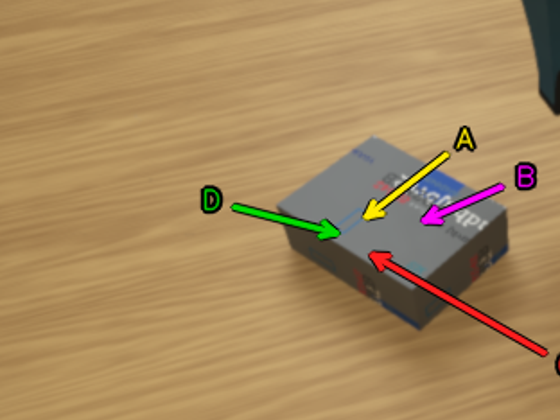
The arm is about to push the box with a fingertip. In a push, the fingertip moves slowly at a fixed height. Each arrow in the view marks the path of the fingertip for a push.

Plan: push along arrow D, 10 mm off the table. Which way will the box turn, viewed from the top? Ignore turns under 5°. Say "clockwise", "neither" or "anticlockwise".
anticlockwise
